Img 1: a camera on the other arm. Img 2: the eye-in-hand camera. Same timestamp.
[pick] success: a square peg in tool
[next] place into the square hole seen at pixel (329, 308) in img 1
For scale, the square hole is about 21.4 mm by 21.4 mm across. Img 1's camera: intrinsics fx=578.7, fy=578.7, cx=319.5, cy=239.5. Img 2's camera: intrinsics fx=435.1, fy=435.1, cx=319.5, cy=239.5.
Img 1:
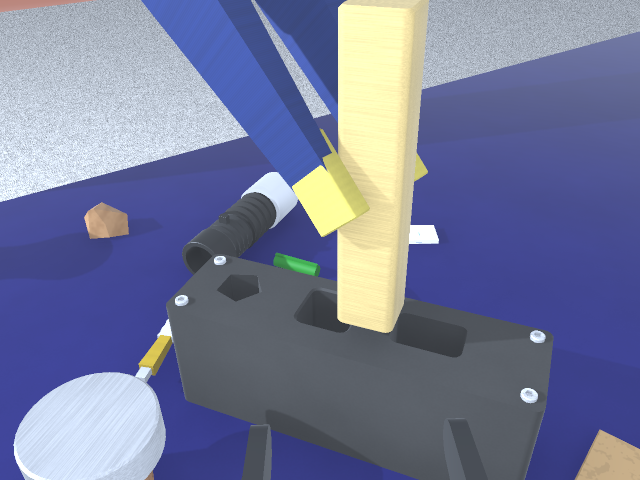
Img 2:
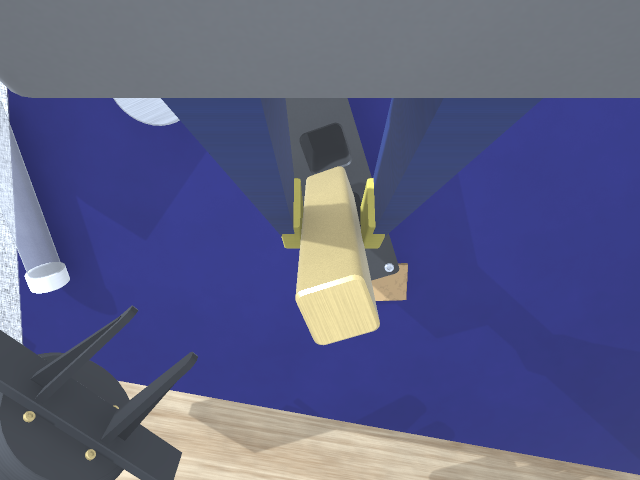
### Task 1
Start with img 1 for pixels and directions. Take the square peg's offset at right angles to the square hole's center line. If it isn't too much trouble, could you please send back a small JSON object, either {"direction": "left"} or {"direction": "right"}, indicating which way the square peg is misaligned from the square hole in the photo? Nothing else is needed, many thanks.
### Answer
{"direction": "right"}
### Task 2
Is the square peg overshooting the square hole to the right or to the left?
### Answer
right
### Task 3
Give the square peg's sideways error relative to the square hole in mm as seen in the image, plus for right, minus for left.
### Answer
+16.0 mm
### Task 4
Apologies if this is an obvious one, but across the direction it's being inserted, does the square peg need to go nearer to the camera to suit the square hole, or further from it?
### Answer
further
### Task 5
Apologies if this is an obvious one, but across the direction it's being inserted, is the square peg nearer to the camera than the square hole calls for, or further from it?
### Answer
nearer
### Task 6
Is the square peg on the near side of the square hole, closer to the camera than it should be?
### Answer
Yes
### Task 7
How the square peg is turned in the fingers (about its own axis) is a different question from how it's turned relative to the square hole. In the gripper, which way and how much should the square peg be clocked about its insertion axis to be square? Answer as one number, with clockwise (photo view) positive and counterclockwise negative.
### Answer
20°
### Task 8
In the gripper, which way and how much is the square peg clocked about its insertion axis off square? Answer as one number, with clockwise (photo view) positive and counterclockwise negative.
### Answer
-20°
